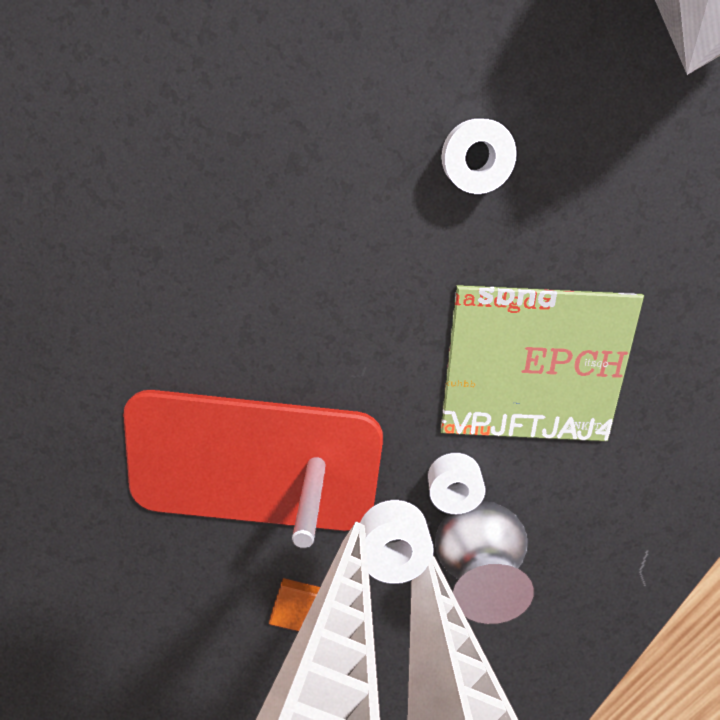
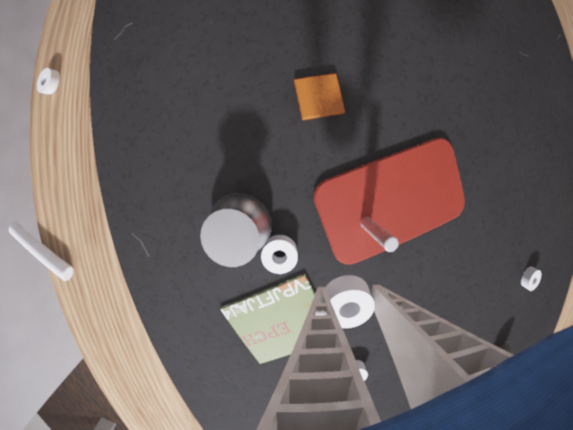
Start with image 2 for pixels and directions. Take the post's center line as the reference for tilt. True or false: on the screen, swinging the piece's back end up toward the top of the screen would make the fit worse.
False
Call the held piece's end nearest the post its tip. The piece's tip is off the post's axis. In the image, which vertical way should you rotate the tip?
Down
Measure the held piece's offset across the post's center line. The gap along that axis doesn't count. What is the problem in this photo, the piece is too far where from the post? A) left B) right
A
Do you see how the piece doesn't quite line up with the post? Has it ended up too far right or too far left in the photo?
It's ended up too far left.
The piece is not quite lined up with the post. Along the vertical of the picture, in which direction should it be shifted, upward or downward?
Upward
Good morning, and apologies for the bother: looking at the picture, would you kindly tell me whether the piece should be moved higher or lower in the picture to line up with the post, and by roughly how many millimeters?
Higher, by 19.5 mm
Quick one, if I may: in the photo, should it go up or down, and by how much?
Up, 19.5 mm
